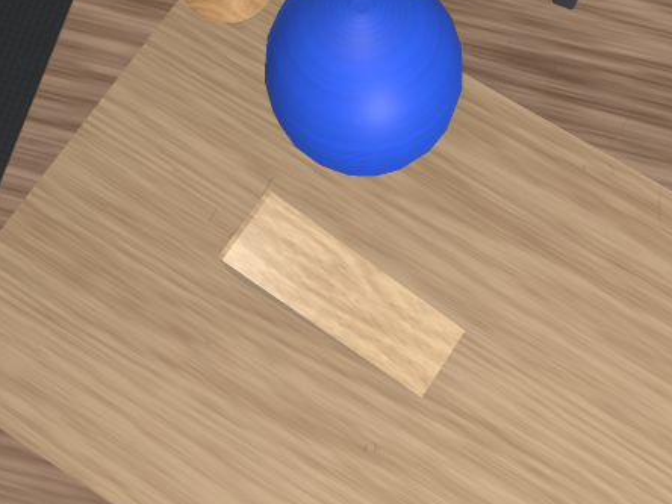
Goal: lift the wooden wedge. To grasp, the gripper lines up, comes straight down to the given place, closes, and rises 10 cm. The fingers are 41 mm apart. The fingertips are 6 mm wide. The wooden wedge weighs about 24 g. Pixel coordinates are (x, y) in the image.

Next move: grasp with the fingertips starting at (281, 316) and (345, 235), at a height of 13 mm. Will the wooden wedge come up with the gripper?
Yes.
